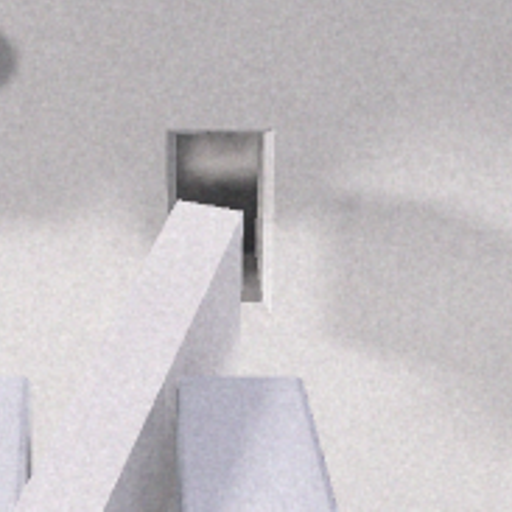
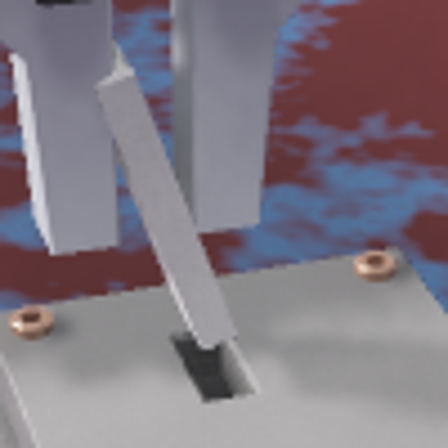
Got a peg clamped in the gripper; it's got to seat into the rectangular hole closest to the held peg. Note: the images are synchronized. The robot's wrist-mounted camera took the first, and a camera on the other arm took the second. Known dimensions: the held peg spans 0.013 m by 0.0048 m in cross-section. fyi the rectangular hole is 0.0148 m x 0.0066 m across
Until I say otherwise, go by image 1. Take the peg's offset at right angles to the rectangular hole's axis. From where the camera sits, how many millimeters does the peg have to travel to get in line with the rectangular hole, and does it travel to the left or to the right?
1.0 mm, to the right

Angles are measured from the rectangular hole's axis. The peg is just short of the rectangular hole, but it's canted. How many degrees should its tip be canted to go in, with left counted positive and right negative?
+18°

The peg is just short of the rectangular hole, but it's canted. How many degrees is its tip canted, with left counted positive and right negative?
-18°

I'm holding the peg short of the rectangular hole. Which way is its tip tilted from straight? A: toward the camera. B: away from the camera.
B
